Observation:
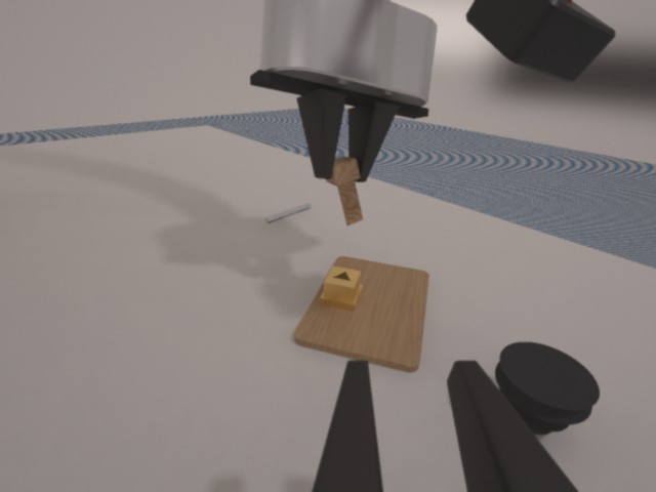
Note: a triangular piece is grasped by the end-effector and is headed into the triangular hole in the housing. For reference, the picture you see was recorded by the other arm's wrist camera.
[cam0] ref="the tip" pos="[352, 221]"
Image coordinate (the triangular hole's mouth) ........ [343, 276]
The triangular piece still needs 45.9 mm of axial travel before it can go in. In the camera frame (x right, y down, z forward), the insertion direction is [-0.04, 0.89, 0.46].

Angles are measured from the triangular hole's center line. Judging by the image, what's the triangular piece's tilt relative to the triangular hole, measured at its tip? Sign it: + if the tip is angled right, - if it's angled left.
17°

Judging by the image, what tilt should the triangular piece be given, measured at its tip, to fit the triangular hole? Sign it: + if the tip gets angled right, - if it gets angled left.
-17°

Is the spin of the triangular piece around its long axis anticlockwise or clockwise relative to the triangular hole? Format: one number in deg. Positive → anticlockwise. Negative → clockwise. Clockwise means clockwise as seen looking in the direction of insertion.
39

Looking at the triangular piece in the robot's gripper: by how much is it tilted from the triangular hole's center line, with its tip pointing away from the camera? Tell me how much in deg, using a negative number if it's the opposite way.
-1

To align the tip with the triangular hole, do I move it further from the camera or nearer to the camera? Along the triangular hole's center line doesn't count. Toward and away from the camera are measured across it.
Nearer

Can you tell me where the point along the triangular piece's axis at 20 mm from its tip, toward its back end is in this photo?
[346, 196]

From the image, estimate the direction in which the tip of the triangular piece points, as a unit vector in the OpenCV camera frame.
[0.24, 0.88, 0.41]

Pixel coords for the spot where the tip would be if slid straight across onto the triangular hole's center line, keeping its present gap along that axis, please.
[346, 223]

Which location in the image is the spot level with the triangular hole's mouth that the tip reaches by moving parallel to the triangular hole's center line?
[348, 274]

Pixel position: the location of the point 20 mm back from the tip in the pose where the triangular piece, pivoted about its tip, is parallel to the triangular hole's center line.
[355, 195]

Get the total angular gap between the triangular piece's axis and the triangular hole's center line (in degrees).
17°
